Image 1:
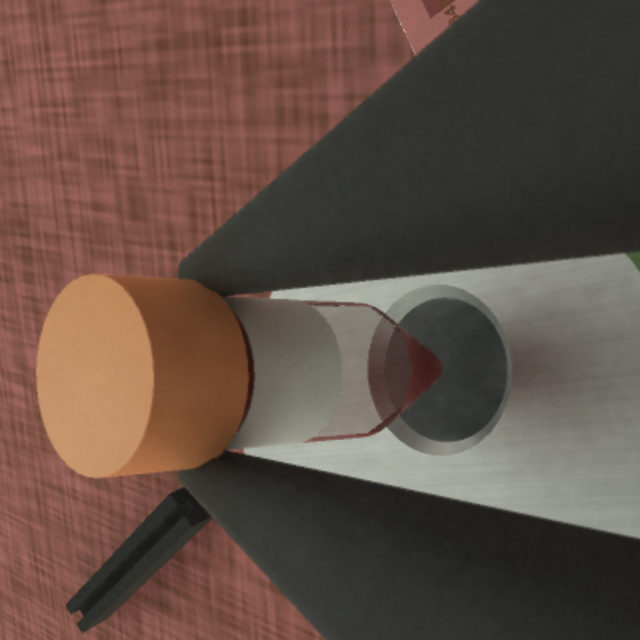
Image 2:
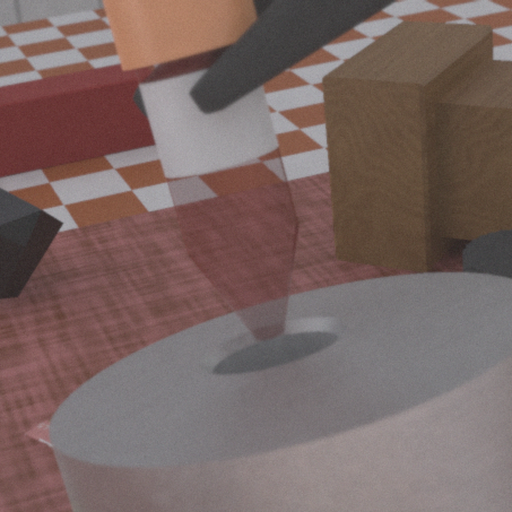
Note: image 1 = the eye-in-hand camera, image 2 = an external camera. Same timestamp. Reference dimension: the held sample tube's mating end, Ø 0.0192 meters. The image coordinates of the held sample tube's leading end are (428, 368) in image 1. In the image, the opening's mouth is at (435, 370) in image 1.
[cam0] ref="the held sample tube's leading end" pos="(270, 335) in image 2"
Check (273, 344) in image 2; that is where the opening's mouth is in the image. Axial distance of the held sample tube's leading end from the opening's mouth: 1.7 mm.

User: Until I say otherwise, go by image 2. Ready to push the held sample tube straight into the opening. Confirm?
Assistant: Yes. It's lined up and straight, so slide it straight in.
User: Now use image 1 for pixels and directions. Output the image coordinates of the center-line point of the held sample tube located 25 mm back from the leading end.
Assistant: (317, 370)
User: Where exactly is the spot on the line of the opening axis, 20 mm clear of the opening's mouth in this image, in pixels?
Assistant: (349, 372)
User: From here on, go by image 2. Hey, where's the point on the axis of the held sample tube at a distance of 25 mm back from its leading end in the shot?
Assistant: (231, 194)
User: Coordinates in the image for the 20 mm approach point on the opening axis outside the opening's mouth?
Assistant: (242, 233)
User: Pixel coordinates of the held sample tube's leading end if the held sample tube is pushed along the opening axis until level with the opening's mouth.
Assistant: (272, 344)
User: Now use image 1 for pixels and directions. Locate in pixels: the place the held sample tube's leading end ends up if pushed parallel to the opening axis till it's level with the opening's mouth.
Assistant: (435, 368)
